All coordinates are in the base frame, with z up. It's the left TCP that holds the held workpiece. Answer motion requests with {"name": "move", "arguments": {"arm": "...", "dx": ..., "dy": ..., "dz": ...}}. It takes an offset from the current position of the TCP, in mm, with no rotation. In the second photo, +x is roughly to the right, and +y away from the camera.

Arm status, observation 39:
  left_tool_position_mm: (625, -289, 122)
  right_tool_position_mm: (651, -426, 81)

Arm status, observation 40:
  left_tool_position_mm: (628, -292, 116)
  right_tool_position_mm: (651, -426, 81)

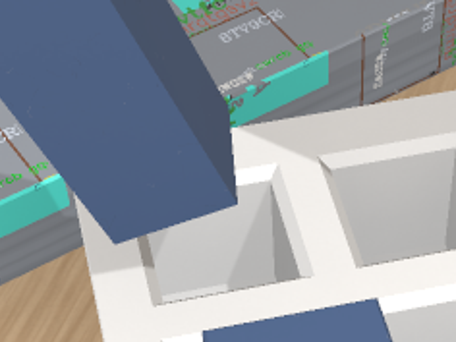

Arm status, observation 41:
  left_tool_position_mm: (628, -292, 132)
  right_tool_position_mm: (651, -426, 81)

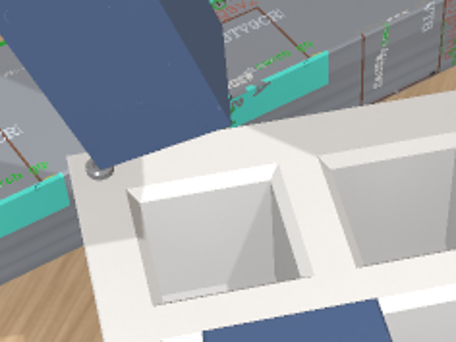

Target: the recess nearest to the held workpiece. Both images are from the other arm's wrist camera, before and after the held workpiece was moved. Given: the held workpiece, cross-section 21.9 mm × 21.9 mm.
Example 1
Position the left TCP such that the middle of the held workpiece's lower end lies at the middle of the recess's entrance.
{"name": "move", "arguments": {"arm": "left", "dx": 6, "dy": 0, "dz": -31}}
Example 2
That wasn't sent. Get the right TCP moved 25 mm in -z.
{"name": "move", "arguments": {"arm": "right", "dx": 0, "dy": 0, "dz": -25}}
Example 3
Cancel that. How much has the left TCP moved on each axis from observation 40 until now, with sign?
(0, 0, 16)
